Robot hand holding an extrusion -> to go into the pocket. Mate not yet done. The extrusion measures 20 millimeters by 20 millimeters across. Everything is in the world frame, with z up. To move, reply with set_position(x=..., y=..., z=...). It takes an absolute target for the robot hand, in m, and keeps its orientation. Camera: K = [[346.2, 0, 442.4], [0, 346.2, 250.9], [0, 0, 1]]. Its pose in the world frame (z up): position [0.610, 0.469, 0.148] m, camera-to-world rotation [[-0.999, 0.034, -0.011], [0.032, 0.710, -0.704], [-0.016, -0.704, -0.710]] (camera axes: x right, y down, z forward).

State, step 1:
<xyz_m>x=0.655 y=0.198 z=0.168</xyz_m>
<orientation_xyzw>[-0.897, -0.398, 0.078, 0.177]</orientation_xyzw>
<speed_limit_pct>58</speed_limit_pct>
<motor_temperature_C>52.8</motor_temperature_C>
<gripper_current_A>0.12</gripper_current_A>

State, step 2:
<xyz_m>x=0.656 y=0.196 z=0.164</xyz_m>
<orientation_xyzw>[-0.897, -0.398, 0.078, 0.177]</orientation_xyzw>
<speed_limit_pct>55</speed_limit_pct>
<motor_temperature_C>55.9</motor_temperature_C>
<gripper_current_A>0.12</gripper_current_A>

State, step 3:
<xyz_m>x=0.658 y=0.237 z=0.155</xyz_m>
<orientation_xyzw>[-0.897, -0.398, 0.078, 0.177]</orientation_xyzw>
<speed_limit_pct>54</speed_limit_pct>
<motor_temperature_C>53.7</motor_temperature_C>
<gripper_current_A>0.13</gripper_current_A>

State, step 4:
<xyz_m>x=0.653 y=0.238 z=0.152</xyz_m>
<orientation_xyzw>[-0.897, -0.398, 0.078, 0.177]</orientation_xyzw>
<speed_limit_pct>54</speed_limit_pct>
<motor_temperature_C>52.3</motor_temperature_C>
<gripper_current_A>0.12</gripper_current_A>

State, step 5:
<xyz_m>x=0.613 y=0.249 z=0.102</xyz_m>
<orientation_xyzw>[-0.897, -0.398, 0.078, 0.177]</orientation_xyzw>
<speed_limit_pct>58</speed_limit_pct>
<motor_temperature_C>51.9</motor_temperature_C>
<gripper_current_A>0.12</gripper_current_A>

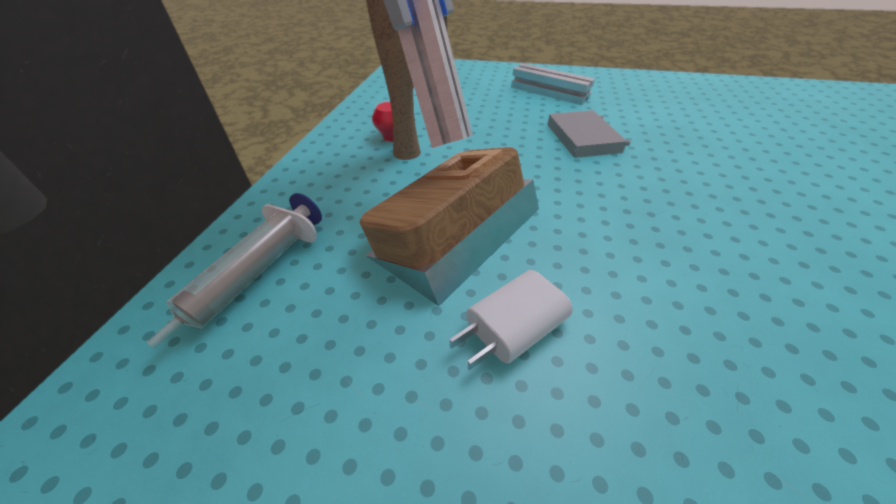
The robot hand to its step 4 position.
set_position(x=0.653, y=0.238, z=0.152)
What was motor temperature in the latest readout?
51.9 C
